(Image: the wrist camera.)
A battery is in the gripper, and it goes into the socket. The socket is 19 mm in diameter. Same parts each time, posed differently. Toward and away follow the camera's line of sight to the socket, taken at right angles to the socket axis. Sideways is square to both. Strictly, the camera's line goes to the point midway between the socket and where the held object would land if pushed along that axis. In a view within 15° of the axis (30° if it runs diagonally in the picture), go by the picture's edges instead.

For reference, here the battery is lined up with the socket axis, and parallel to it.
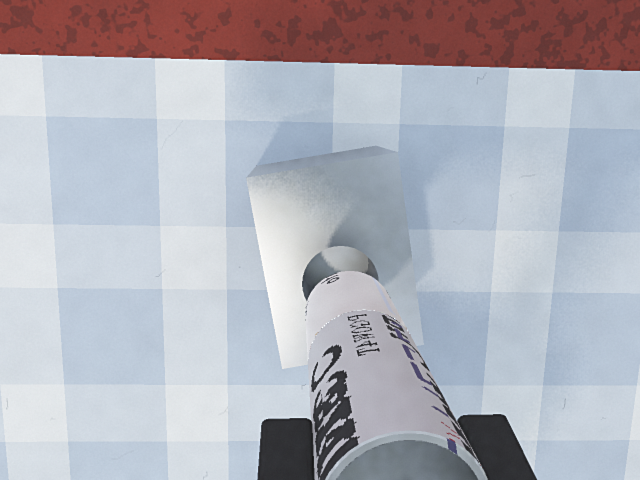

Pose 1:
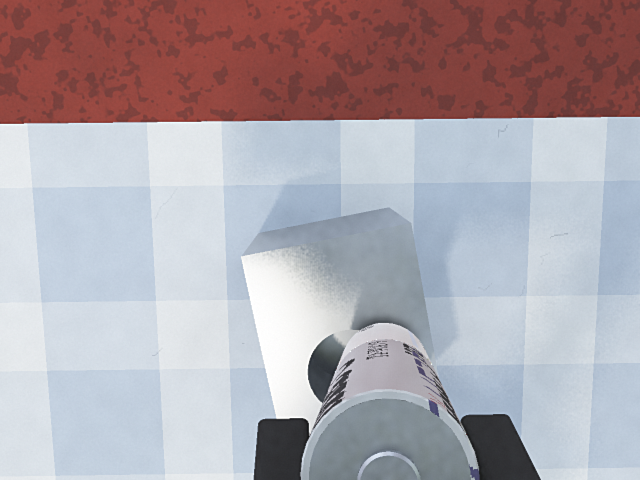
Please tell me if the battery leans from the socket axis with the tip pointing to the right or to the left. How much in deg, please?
Right, 4°
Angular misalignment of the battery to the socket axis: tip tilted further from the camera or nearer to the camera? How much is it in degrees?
Further, 11°
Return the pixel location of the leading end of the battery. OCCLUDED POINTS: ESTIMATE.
[384, 366]
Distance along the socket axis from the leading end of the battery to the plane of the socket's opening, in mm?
3.4 mm

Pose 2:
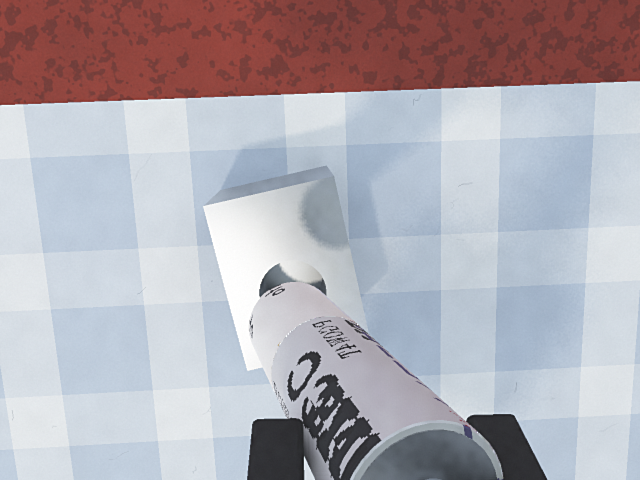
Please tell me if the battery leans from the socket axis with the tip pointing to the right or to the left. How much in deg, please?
Left, 13°
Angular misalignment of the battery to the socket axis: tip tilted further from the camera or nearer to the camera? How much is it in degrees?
Further, 3°
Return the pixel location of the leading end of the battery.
[292, 324]
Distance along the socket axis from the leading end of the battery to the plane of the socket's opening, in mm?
43.6 mm

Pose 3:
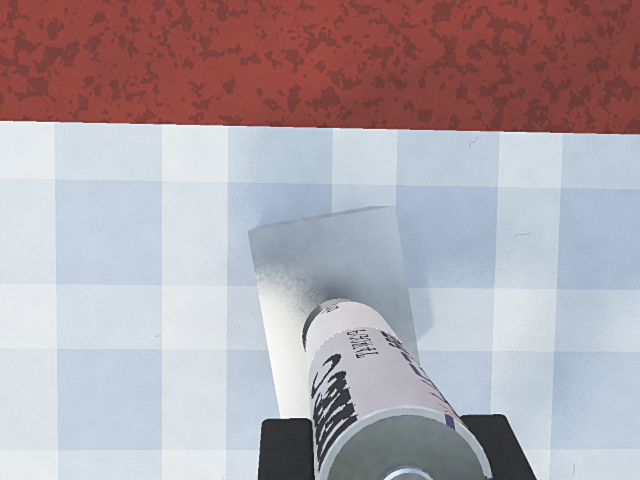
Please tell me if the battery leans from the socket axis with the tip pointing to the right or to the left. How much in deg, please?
0°
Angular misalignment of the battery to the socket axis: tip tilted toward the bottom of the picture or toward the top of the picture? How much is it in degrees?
0°
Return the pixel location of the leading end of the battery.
[348, 344]
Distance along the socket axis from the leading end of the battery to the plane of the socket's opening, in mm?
Hard to tell from nearly end-on: probably 9 to 25 mm. A look from the side would help.

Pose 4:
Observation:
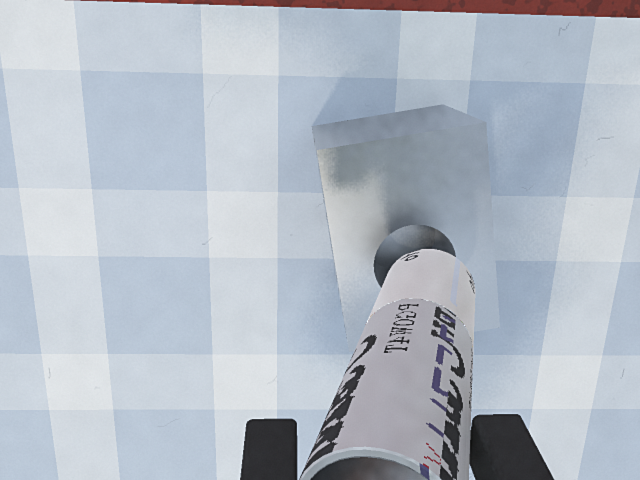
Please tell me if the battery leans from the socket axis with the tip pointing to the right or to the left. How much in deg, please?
Right, 15°
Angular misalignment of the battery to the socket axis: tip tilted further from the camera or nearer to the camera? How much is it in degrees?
Further, 9°
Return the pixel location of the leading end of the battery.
[429, 290]
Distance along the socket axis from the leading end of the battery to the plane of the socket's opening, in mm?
14.9 mm

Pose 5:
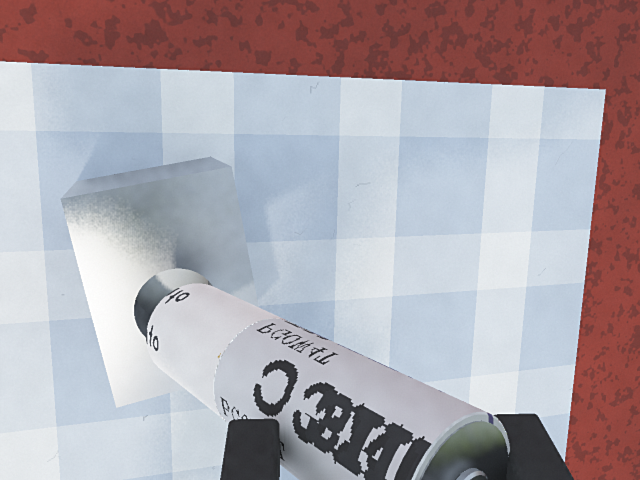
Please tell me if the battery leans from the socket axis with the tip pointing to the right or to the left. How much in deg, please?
Left, 20°
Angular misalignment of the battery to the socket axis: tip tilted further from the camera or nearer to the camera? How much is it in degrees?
Nearer, 4°
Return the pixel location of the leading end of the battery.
[191, 329]
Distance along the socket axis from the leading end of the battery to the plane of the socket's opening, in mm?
23.0 mm

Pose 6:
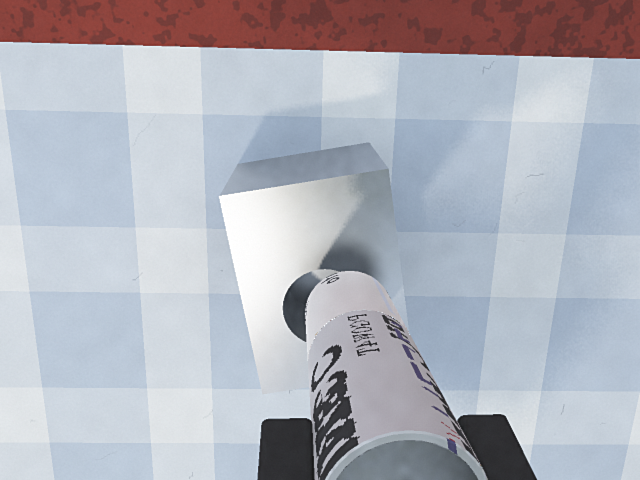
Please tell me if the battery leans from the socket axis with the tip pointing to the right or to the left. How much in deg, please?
Left, 2°
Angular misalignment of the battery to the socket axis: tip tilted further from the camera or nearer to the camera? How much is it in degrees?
Further, 6°
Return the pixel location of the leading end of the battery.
[348, 312]
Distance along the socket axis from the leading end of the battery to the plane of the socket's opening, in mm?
10.3 mm

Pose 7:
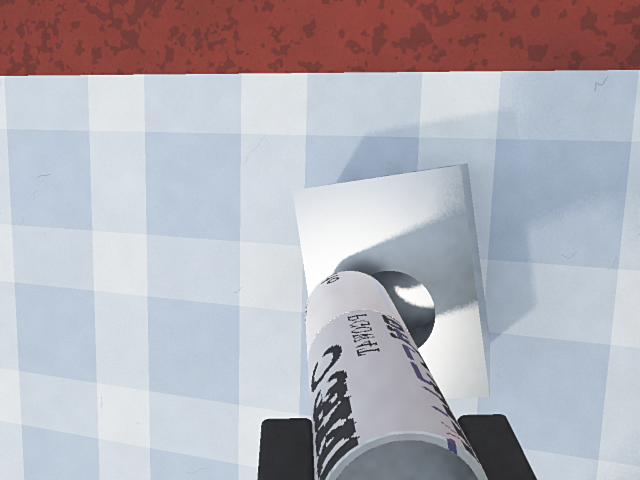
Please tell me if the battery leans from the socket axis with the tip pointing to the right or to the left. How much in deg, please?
Left, 18°
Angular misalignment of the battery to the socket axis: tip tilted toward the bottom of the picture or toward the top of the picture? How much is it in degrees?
Up, 3°
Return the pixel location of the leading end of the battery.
[348, 312]
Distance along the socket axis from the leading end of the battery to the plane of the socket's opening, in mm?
6.6 mm
